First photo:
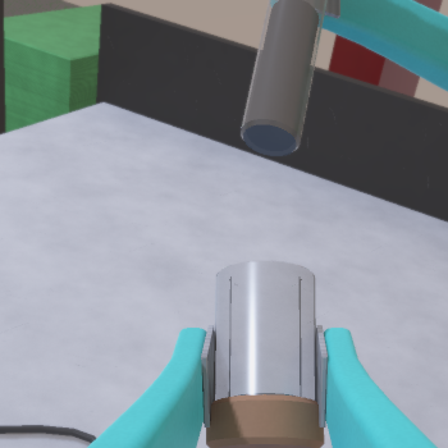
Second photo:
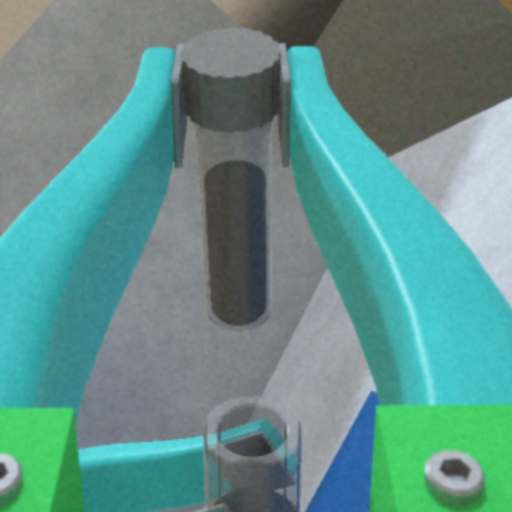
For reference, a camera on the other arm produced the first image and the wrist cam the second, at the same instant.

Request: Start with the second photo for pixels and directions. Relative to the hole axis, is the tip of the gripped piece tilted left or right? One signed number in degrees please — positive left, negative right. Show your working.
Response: Tip at (239, 309)
50 mm back along its center line: (233, 121)
If it were straight, that would be at (237, 98)
The difference has a component of 3.8 px left
At about 5.14 px/mm, that's 3.8 / 5.14 = 0.7 mm
Its back end leans asin(0.7 / 50) = 1° that way, so its tip points right
So: -1
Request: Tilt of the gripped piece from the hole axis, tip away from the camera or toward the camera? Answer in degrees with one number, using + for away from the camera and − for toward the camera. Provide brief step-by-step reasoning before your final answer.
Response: Tip at (239, 309)
50 mm back along its center line: (233, 121)
If it were straight, that would be at (237, 98)
The difference has a component of 18.4 px toward the camera
At about 2.02 px/mm, that's 18.4 / 2.02 = 9.1 mm
Its back end leans asin(9.1 / 50) = 10° that way, so its tip points away from the camera
So: +10
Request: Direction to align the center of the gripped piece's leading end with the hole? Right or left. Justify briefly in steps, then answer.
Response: Tip at (239, 309), hole at (252, 428)
Gap along the axis ≈ 33.5 mm
Pushed straight in, it lands at (240, 428)
Its miss has a component of 11.9 px left
Scale that way ≈ 4.26 px/mm
Offset = 11.9 / 4.26 = 2.8 mm
So: Right
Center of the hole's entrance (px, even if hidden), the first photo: (265, 277)
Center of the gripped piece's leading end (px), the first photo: (269, 140)
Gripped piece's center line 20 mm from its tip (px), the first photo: (283, 70)
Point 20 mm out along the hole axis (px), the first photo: (265, 197)
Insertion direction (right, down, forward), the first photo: [0.00, 0.98, -0.21]
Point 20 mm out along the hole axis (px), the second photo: (252, 359)
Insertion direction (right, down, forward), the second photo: [0.01, 0.93, 0.38]
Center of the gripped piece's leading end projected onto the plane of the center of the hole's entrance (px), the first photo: (269, 273)
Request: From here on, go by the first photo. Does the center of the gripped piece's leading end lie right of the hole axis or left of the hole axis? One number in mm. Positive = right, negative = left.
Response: +1.0
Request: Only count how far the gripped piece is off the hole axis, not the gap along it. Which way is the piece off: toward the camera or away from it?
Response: Toward the camera, 2.6 mm.
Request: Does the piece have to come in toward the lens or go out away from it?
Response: out
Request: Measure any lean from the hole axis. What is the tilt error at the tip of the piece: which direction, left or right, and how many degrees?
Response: Left, 10°
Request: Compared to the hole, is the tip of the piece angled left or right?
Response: Left.
